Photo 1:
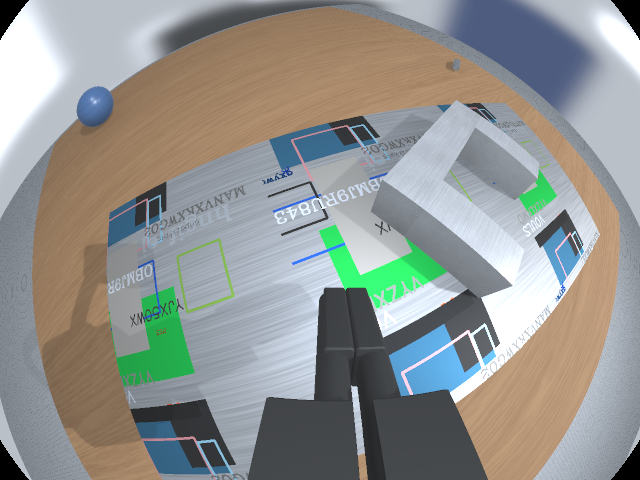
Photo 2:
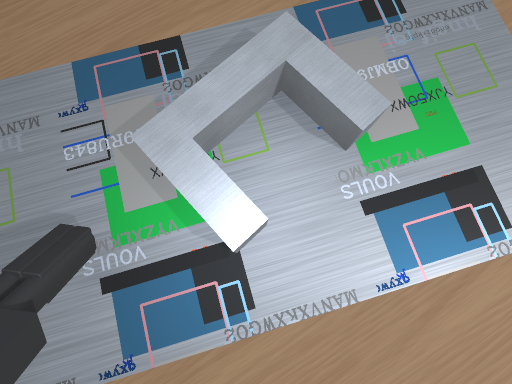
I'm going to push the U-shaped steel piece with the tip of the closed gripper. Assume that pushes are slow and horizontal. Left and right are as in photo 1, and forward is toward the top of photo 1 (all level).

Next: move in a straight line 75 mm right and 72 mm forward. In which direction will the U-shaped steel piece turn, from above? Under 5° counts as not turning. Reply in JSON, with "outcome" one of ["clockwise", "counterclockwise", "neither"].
{"outcome": "neither"}
